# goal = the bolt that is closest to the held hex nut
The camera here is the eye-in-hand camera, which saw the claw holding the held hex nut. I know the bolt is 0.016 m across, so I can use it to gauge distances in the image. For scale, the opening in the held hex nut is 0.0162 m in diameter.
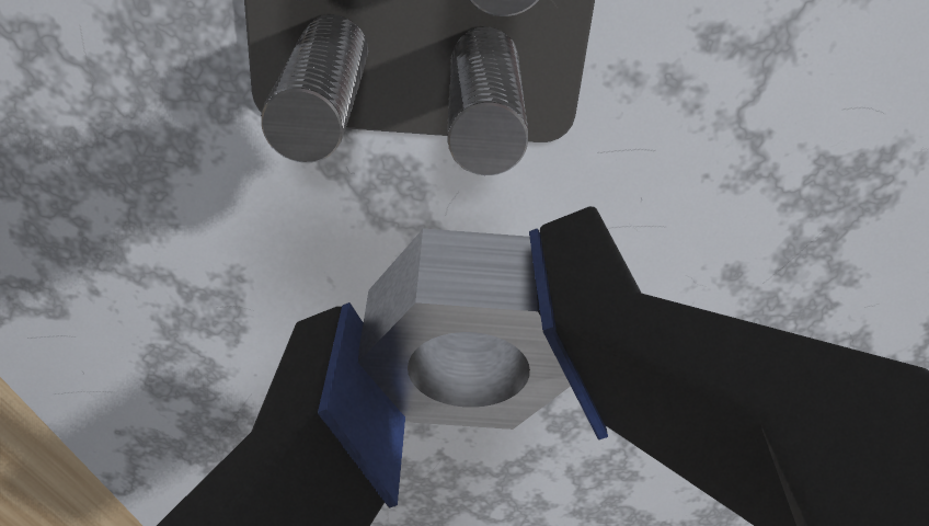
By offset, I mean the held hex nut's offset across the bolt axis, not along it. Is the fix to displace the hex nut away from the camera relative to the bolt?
No
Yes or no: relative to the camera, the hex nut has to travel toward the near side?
Yes
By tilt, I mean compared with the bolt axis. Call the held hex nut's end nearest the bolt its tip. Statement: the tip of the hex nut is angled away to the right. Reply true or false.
true
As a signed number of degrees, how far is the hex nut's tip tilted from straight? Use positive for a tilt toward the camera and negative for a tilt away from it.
+10°
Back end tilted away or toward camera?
away
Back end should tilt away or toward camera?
toward
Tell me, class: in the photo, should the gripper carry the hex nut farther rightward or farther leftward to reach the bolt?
It should carry it farther rightward.
